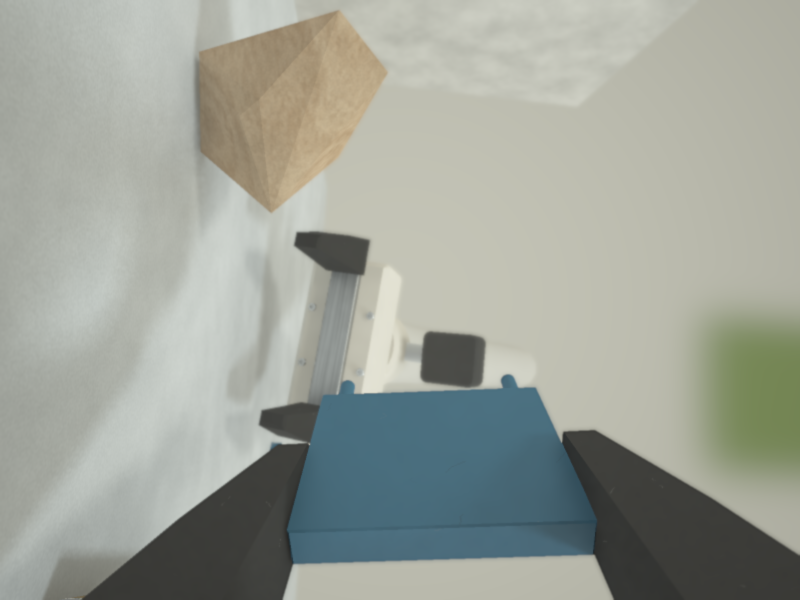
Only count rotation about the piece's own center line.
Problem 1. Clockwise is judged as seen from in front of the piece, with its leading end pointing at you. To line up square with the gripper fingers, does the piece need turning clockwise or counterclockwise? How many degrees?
clockwise, 2°
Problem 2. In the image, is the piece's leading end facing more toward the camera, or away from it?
away
